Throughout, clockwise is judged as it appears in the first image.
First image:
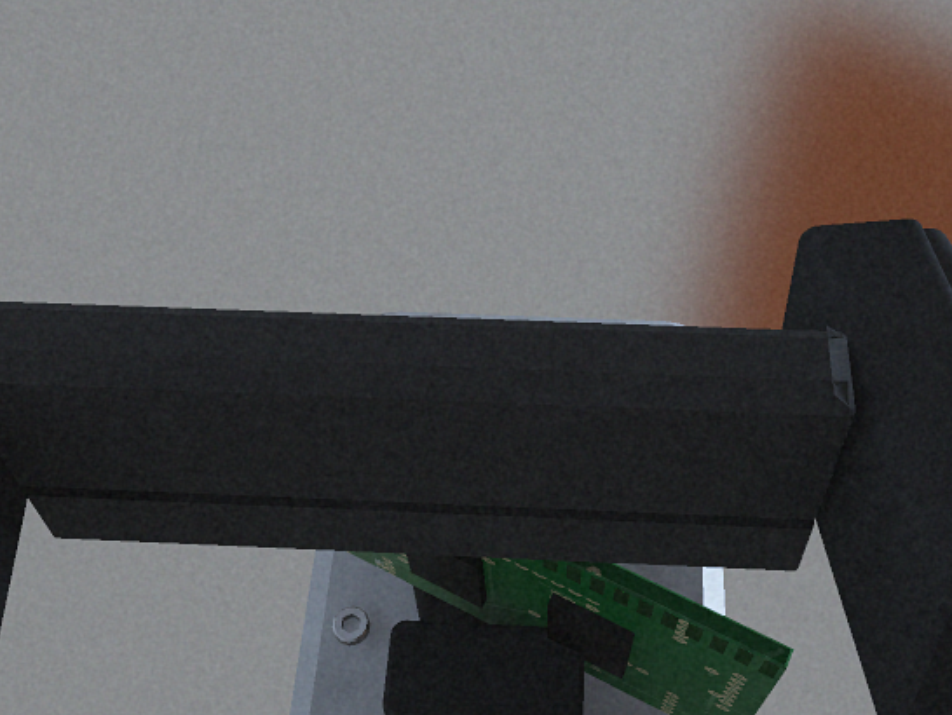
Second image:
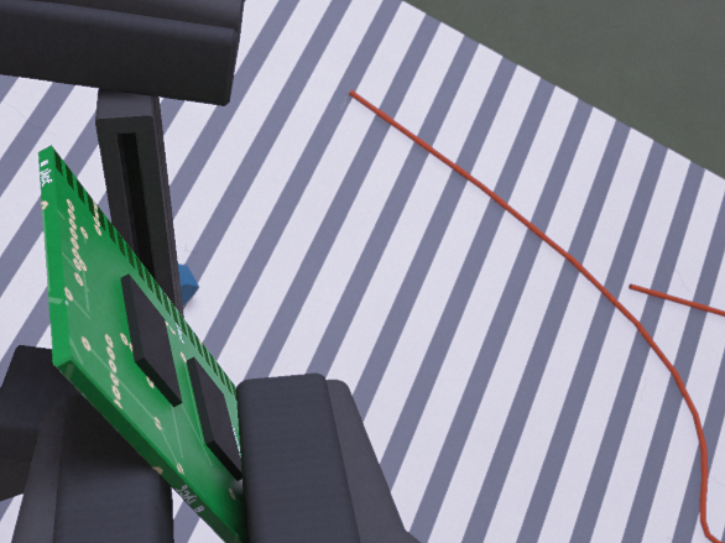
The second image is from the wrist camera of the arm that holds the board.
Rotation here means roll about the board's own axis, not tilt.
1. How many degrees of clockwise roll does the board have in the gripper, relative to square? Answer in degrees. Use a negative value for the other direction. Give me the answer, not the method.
23
